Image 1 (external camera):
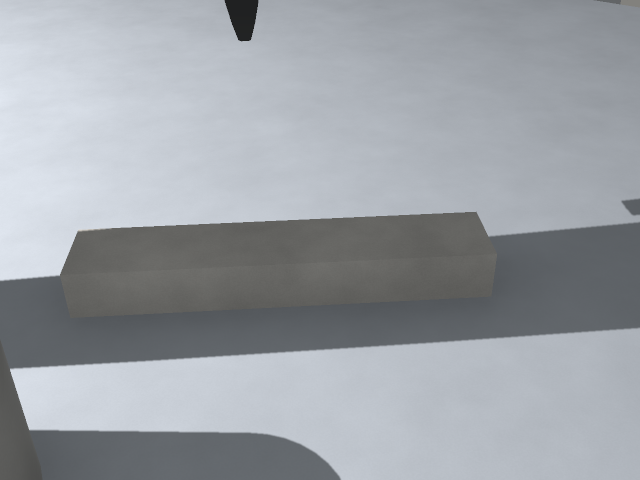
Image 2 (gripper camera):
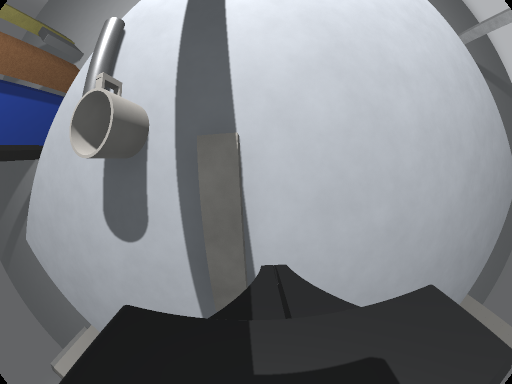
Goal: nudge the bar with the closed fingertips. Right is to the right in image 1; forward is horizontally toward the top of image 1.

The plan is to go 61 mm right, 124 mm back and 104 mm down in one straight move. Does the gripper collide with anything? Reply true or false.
false
